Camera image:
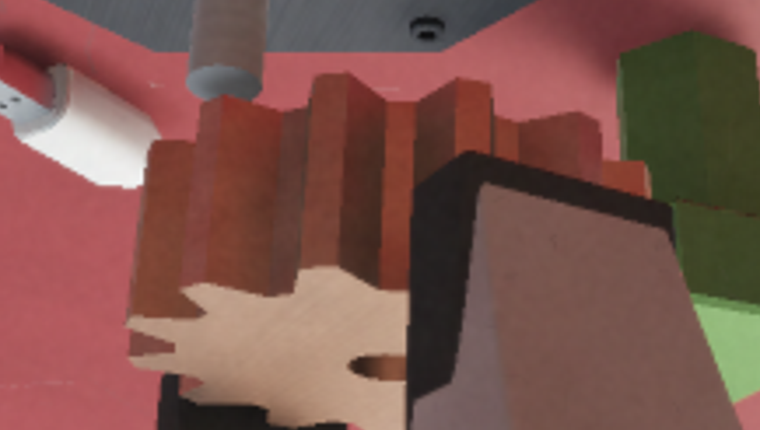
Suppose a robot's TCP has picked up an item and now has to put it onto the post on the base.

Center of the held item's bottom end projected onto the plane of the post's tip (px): (398,96)
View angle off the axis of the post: 60°
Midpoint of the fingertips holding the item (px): (375,307)
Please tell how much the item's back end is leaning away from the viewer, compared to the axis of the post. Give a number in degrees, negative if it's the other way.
1
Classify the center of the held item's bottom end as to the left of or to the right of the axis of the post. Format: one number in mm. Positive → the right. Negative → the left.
16.6
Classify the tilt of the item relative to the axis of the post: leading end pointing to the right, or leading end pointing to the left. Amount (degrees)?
1° right
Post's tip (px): (224,85)
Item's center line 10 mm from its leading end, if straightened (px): (395,300)
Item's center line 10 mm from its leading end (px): (392,300)
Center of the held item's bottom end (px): (396,198)
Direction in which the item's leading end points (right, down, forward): [0.00, -0.82, 0.57]
